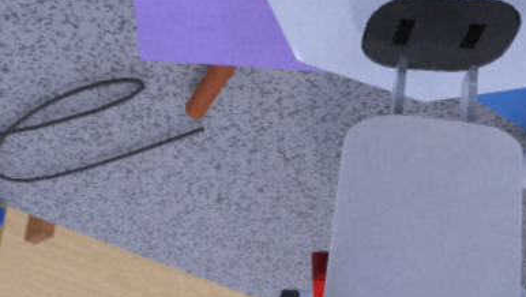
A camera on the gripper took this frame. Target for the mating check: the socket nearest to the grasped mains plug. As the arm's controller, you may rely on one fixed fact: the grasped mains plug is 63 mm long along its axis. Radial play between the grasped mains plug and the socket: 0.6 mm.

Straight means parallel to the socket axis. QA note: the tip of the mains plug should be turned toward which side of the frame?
Left
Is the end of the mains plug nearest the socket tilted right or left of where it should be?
right
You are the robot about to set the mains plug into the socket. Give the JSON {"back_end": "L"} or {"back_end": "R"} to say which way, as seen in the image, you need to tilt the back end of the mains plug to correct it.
{"back_end": "R"}
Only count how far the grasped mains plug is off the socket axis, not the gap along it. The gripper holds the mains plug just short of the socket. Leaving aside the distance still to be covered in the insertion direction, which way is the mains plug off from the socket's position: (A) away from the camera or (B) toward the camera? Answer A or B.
A
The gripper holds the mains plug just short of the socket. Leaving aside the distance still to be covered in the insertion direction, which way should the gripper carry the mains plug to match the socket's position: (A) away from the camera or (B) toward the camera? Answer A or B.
B
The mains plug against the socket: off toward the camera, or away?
away
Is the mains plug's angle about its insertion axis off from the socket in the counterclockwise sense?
Yes.
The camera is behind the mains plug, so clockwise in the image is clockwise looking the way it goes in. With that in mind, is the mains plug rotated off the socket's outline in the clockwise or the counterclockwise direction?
It's rotated off in the counterclockwise direction.
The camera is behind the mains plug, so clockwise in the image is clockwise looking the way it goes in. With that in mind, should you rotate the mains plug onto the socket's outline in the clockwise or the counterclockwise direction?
Rotate it in the clockwise direction.
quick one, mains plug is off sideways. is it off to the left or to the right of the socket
to the left
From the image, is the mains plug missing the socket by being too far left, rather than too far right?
Yes
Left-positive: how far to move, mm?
-1 mm
